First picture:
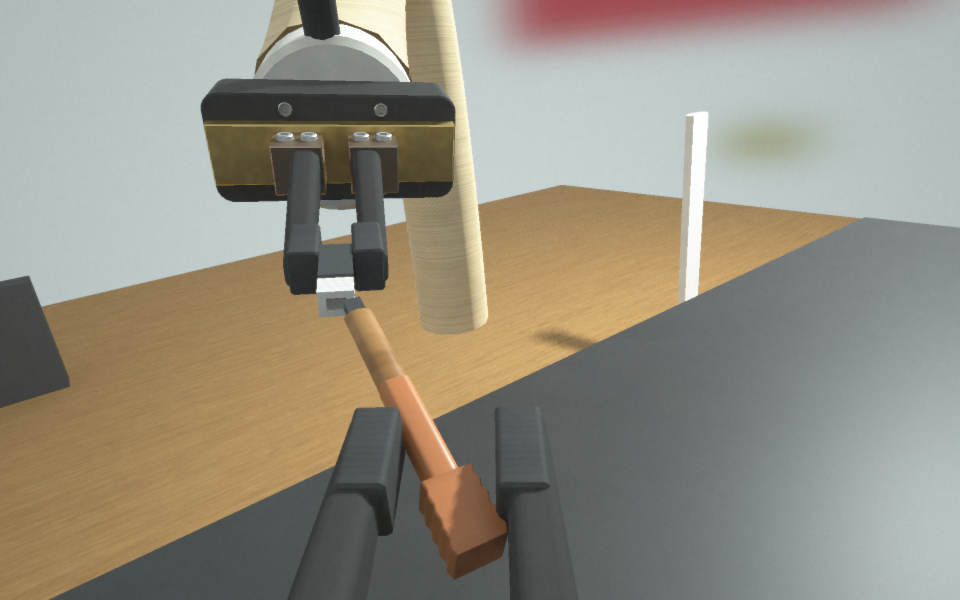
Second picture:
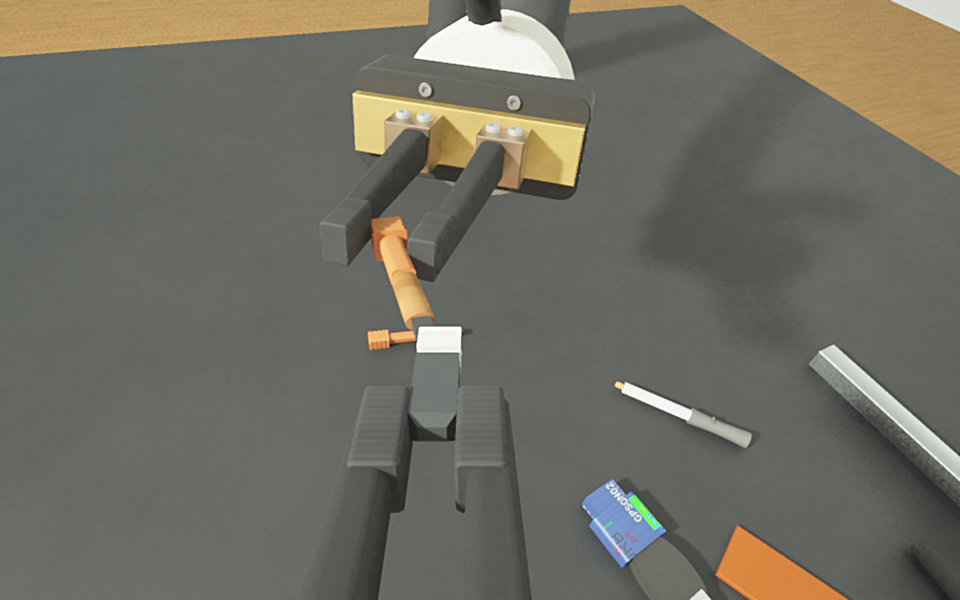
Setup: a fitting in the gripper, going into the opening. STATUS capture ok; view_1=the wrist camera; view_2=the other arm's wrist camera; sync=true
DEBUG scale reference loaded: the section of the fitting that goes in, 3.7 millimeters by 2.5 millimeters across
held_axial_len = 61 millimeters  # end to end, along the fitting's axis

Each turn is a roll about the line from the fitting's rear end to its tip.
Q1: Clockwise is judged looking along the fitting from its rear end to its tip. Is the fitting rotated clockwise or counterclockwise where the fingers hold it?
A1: clockwise
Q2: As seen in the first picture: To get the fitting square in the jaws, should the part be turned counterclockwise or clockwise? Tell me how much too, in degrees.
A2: 7.8 degrees counterclockwise
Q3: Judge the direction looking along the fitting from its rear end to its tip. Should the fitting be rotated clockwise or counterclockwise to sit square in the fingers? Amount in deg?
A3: 7.8 degrees counterclockwise
